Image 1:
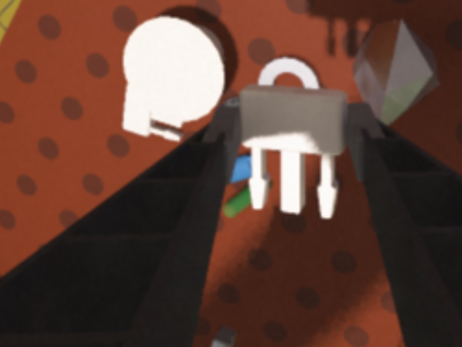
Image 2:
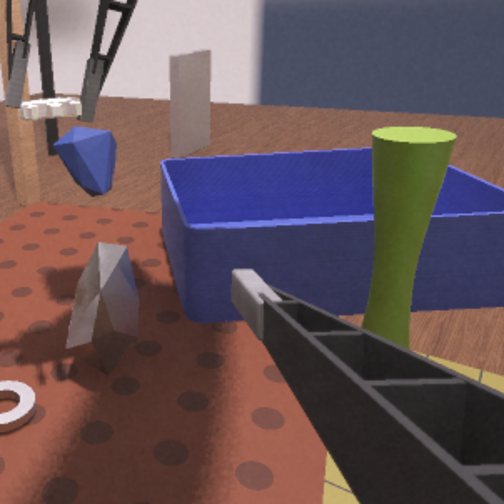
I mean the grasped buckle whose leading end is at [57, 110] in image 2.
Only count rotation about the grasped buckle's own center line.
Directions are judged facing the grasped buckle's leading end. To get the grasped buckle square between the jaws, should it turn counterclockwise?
No
